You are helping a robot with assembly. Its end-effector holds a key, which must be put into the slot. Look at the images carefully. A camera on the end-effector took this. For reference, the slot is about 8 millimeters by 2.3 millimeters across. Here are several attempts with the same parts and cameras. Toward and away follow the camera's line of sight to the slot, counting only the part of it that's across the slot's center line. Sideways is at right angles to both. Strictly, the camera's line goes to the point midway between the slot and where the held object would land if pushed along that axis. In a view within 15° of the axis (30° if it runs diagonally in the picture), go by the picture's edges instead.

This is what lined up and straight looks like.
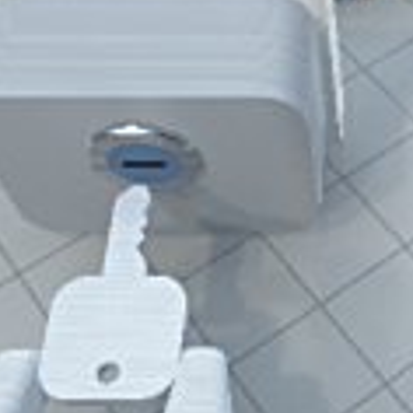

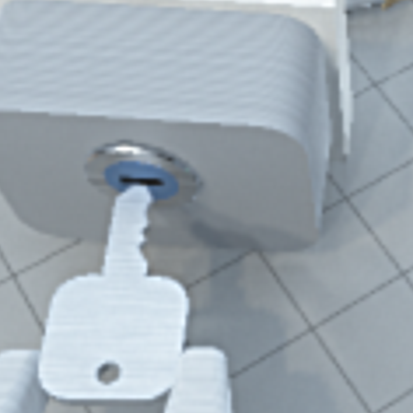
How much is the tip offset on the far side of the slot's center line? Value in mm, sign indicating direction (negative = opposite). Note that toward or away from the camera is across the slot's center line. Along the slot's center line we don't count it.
0.0

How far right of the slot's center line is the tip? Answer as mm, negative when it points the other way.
0.1

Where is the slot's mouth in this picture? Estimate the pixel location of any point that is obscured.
(141, 181)

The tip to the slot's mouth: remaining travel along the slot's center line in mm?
1.6 mm
